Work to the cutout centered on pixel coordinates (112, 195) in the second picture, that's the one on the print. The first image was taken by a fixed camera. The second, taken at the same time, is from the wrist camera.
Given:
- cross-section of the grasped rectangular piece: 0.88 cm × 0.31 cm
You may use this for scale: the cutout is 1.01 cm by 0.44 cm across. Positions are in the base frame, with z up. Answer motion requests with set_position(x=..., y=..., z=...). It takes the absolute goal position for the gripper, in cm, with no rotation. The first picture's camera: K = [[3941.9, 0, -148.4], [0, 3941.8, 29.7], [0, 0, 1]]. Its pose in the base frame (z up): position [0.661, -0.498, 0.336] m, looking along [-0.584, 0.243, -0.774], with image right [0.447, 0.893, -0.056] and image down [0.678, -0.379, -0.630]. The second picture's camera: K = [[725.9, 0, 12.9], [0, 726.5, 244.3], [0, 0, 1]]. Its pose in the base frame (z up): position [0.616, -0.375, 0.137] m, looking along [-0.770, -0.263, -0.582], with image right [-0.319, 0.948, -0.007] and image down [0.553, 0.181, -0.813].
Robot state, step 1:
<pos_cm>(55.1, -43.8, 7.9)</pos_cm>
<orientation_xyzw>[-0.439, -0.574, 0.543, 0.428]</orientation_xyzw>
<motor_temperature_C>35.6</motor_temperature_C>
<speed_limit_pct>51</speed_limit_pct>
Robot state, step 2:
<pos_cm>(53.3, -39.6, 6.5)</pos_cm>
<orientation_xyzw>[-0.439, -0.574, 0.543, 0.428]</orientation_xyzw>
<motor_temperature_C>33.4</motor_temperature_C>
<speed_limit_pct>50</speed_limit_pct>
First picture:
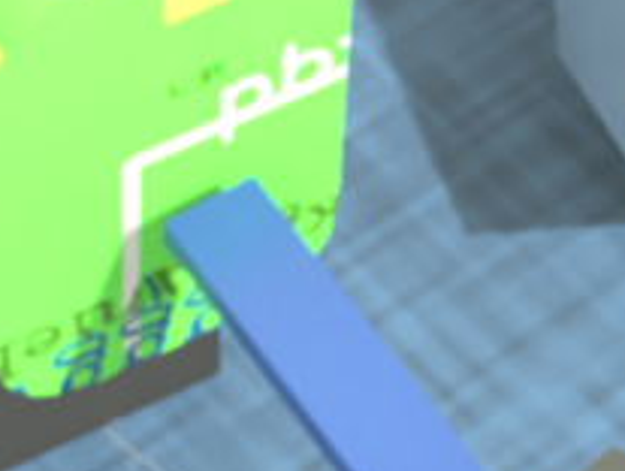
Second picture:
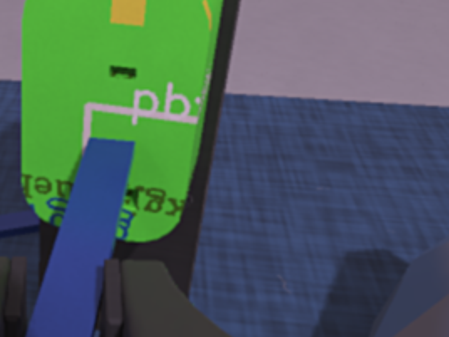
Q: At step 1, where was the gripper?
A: (55.1, -43.8, 7.9)
